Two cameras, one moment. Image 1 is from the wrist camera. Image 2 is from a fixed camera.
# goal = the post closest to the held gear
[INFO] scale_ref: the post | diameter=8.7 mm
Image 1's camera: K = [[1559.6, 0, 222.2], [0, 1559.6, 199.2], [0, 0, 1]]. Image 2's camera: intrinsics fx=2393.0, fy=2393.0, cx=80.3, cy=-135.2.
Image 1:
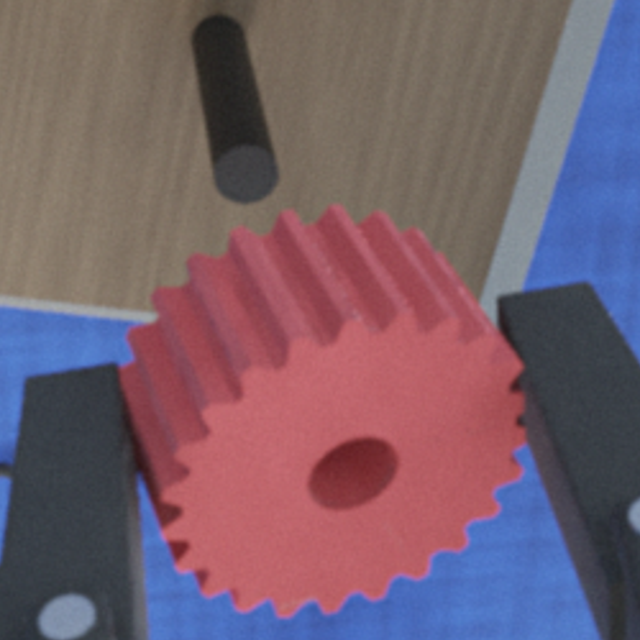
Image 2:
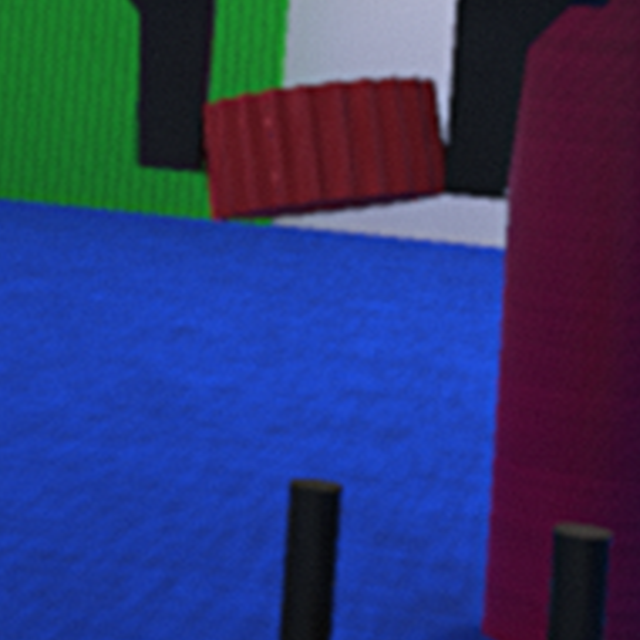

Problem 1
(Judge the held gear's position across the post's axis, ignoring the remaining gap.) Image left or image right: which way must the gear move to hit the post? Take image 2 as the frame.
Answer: Image right

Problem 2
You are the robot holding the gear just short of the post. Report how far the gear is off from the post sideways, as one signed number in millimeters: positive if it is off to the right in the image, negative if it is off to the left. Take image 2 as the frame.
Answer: -1 mm

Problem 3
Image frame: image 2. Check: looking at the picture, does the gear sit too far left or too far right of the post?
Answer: Too far left

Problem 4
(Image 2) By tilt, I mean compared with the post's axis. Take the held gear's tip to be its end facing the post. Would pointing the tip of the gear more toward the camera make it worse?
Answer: Yes

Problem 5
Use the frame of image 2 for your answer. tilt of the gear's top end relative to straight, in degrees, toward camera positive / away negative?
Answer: -8.3°

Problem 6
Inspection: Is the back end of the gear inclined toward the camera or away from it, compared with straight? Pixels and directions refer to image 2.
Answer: The back end is inclined 8.3° away from the camera.

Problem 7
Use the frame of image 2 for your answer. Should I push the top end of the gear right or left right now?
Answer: Right

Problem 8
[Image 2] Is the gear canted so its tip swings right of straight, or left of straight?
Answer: Right

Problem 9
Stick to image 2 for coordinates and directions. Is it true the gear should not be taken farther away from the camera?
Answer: No

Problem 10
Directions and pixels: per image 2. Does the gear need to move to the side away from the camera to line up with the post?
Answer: Yes

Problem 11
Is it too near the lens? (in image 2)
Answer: Yes
